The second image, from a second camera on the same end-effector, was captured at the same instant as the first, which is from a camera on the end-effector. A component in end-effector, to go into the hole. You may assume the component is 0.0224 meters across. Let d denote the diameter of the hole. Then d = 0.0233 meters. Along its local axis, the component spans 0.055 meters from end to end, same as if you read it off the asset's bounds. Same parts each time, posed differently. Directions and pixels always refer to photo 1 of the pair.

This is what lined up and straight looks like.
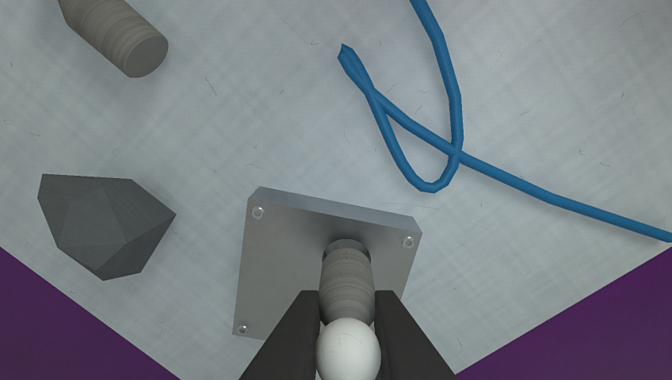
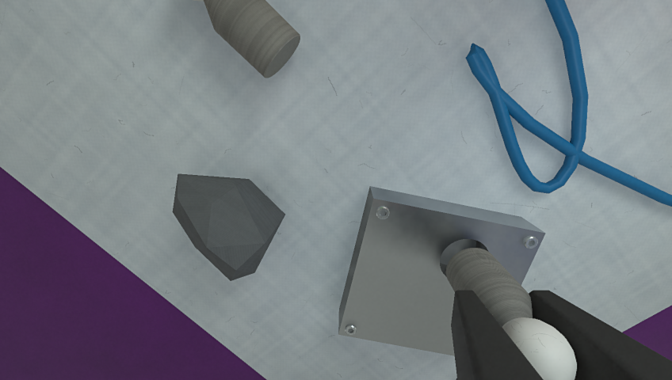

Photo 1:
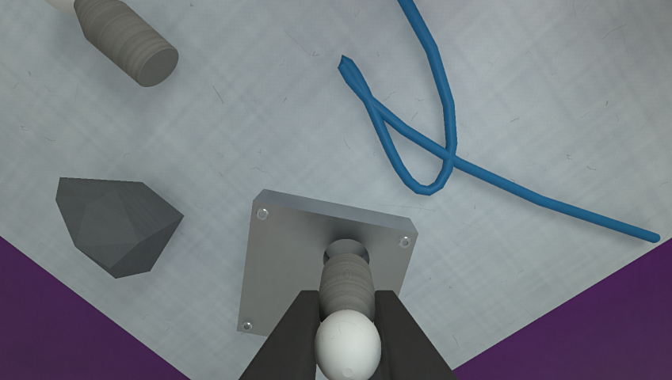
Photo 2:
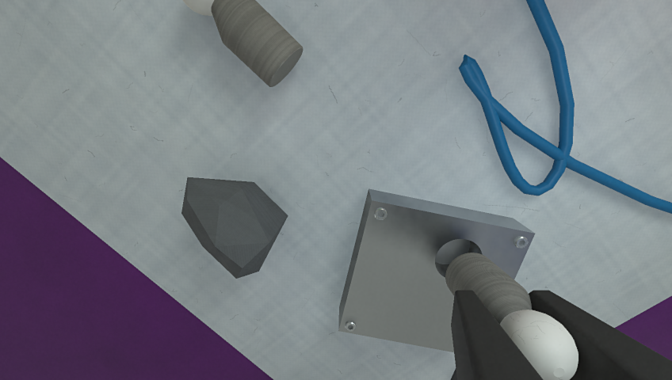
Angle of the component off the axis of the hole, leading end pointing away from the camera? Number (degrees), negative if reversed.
7
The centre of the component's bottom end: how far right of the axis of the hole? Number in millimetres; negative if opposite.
0.1
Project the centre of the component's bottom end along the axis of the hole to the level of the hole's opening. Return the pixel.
x=346, y=259
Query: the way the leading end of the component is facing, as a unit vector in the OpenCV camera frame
[0.03, -0.17, 0.98]

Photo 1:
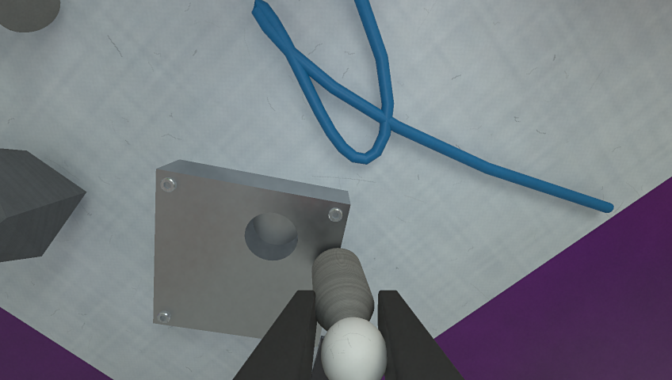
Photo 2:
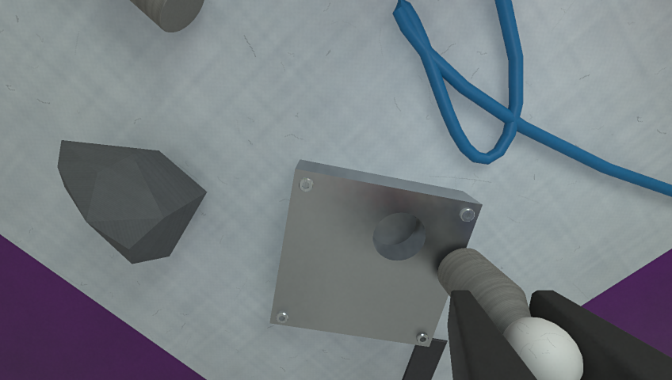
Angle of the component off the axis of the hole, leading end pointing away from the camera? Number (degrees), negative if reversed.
1
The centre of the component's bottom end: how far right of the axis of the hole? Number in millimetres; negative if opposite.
30.8
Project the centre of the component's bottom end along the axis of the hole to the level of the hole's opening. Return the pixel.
x=336, y=267
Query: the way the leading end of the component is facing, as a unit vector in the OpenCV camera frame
[-0.11, -0.30, 0.95]

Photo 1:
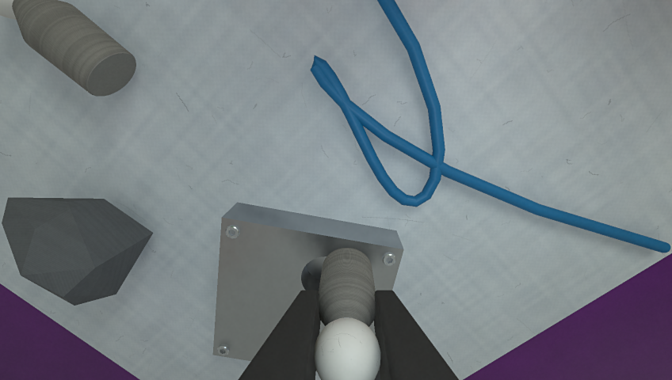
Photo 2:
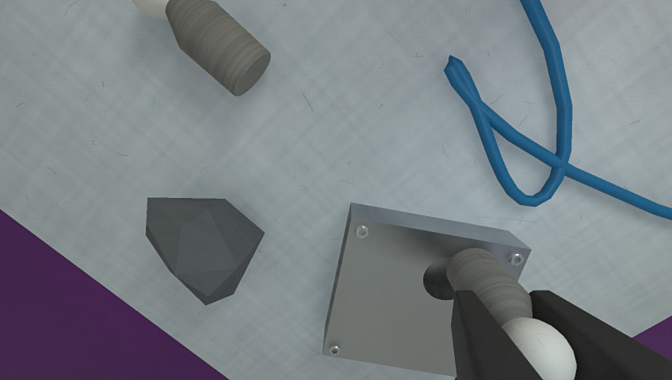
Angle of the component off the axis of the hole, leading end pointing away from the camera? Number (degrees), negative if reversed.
0
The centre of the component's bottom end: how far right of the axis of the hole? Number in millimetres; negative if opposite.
9.2
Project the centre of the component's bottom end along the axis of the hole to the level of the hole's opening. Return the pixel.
x=346, y=269
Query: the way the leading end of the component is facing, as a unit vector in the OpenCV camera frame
[0.03, -0.30, 0.95]

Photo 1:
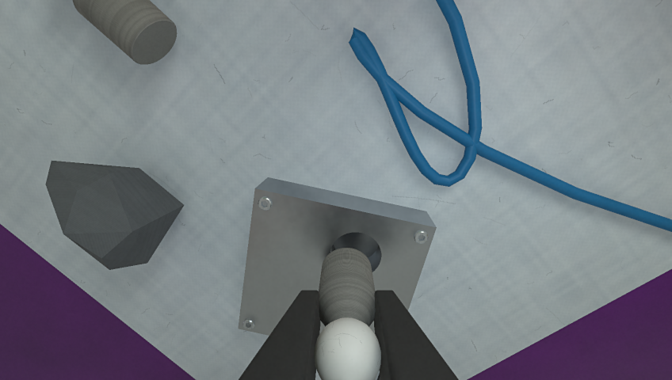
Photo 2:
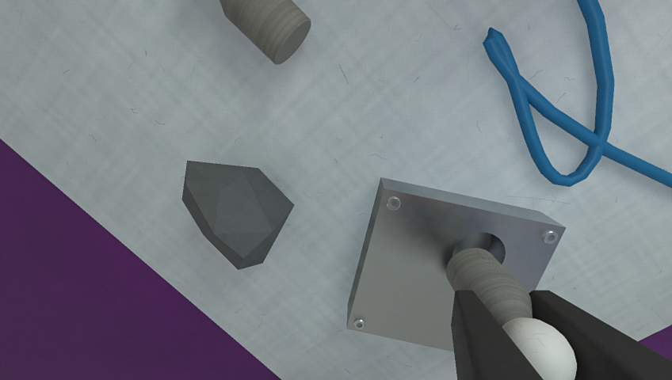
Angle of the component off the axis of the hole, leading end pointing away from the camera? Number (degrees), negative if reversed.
0
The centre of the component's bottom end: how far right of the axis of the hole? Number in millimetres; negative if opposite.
-4.0
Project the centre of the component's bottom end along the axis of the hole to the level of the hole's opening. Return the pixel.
x=346, y=265
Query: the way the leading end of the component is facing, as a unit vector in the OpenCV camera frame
[0.03, -0.30, 0.95]
